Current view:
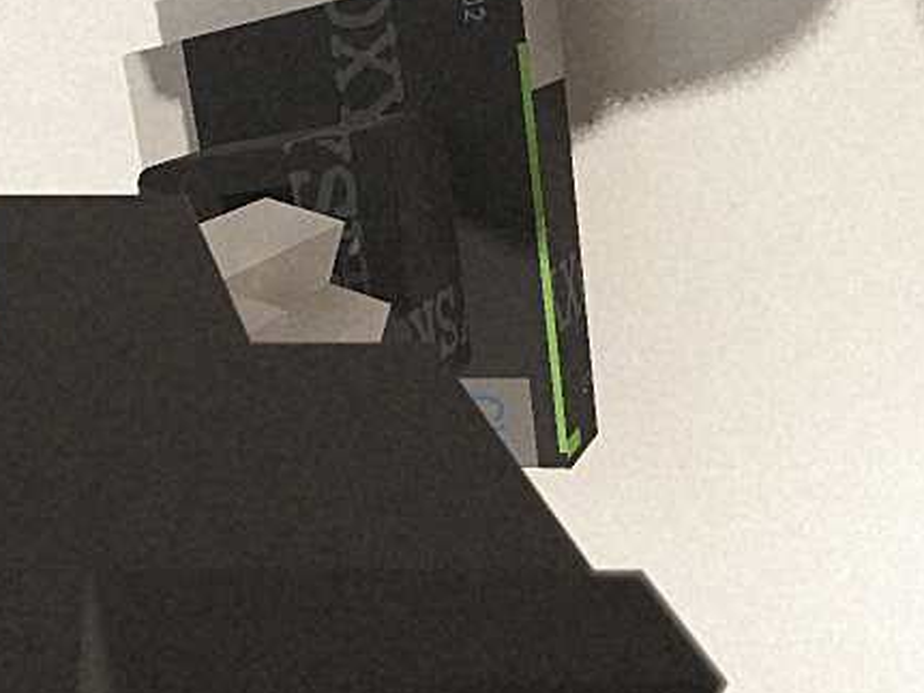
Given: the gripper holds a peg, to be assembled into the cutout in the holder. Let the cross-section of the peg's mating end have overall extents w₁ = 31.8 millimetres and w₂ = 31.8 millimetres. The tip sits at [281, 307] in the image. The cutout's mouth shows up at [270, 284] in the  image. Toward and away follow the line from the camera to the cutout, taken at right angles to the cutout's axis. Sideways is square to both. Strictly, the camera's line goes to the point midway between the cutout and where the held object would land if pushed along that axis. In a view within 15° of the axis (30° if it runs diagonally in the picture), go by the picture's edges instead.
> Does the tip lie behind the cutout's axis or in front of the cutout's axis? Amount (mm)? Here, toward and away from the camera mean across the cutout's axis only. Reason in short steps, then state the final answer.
Tip at [281, 307], cutout at [270, 284]
Gap along the axis ≈ 14.0 mm
Pushed straight in, it lands at [320, 285]
Its miss has a component of 43.9 px toward the viewer
Scale that way ≈ 5.53 px/mm
Offset = 43.9 / 5.53 = 7.9 mm
So: 7.9 mm in front
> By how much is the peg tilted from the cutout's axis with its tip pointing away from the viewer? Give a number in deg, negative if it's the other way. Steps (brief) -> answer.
If it were straight, the peg would be seen about 30° from end-on
It's seen about 32° from end-on
Its rear end leans 32 - 30 = 2° away from the viewer, so its tip points toward the viewer
So: -2
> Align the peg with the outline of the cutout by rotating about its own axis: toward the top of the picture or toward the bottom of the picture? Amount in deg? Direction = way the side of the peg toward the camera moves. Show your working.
Across its tip, its midline runs from [193, 275] to [379, 343]
Matched to the cutout, that would run from [193, 312] to [382, 302]
So it's rolled about 23° toward the bottom of the picture
So: 23° up
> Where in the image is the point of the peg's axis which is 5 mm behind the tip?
[265, 316]
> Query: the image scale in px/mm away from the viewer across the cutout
5.4
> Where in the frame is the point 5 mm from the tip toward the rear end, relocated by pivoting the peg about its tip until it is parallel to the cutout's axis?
[266, 316]
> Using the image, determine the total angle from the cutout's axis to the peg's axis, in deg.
1
